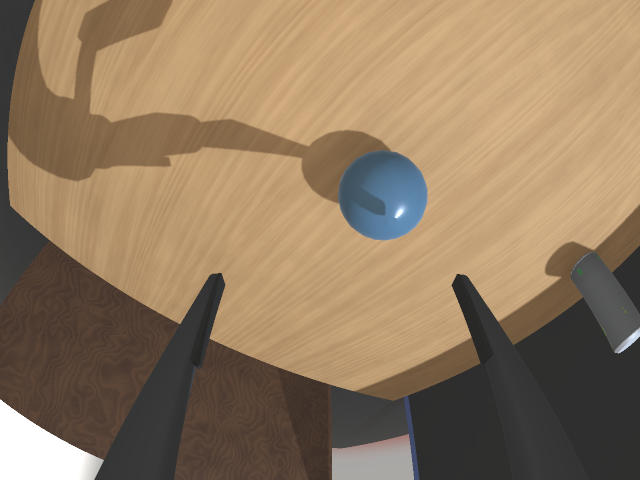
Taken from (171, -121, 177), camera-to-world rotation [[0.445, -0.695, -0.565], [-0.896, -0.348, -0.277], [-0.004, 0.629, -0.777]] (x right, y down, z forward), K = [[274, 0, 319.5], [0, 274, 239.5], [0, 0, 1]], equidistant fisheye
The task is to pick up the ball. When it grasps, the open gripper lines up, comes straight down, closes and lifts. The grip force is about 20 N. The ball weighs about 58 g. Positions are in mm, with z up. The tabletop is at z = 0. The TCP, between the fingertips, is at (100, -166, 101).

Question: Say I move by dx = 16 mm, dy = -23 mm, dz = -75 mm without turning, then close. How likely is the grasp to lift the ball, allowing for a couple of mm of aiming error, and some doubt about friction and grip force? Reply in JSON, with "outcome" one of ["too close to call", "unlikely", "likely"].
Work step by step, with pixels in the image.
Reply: Open fingertips: (299, 185) and (450, 191)
Their height above the table: 26 mm
Way in: clear.
The fingers overlap it by 31 mm from their tips.
Width at the pads: 56 mm
Once gripped, the pads press on it head-on.
Weight: about 58 g
Center of mass: (382, 195), 4 mm horizontally from the middle of where it's gripped
The pads can hold that.
Answer: {"outcome": "likely"}

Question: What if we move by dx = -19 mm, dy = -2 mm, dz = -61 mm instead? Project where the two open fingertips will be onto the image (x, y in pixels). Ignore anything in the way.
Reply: (245, 227) and (402, 229)

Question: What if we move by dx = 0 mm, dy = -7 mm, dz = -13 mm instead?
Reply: (245, 262) and (454, 263)

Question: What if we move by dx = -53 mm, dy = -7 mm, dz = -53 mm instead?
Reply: (237, 272) and (382, 274)
